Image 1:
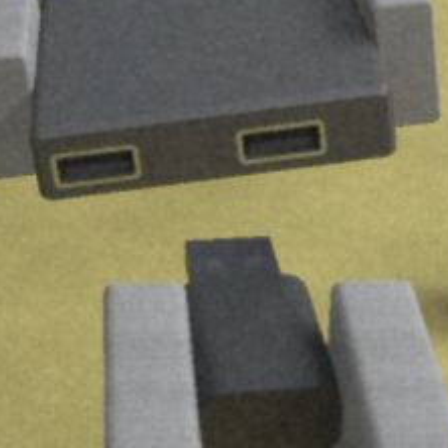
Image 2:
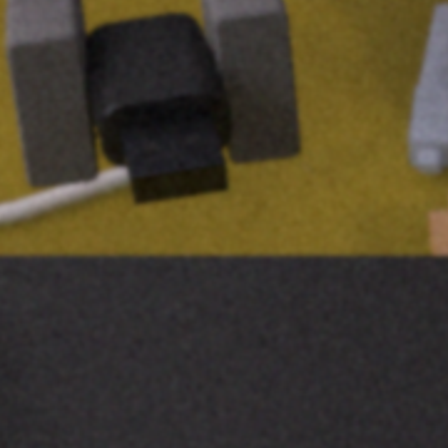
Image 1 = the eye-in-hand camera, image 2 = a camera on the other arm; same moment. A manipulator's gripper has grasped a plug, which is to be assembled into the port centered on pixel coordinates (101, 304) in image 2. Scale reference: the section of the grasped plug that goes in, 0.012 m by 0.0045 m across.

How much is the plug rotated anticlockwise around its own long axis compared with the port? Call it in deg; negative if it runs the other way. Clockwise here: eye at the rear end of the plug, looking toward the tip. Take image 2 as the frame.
-7.9
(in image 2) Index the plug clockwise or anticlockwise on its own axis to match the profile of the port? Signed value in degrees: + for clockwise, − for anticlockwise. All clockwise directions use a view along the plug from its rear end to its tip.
-7.9
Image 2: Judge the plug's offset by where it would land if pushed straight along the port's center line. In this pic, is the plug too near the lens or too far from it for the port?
Too far
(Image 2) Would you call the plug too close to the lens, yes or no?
No
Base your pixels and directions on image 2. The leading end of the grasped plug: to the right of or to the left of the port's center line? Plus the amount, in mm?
right, 10.6 mm
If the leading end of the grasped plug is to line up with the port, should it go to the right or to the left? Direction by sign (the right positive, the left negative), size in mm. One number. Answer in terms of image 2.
-10.6
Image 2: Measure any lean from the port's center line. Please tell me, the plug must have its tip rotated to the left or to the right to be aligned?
To the left.
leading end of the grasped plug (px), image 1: [227, 250]
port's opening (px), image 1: [281, 142]
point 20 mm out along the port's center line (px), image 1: [299, 217]
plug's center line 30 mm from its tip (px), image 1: [266, 402]
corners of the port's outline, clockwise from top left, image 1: [240, 134], [319, 123], [322, 150], [244, 160]
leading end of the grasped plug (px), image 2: [180, 183]
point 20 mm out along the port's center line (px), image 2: [94, 198]
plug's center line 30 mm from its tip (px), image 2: [147, 61]
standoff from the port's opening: 24.2 mm
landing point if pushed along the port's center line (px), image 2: [199, 310]
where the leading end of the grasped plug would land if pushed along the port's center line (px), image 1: [213, 155]
